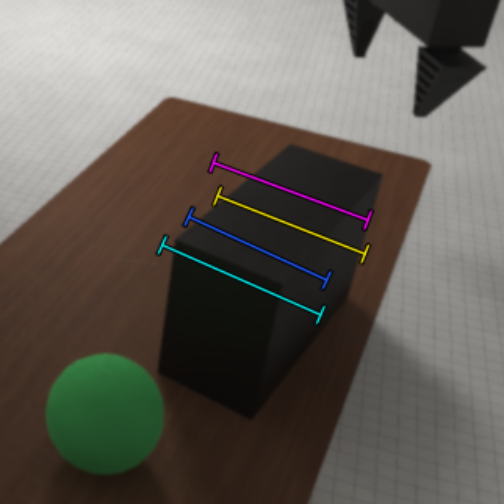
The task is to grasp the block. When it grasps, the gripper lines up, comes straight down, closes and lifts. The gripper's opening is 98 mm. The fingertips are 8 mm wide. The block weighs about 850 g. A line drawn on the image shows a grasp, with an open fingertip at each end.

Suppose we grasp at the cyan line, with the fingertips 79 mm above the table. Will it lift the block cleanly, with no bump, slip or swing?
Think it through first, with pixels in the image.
Open fingertips: (162, 245) and (320, 314)
Way in: clear.
The fingers overlap it by 18 mm from their tips.
Width at the pads: 63 mm
Once gripped, the pads press on it head-on.
Weight: about 850 g
Center of mass: (272, 271), 62 mm horizontally from the middle of where it's gripped
That's more twist than the pads can resist.
Answer: No
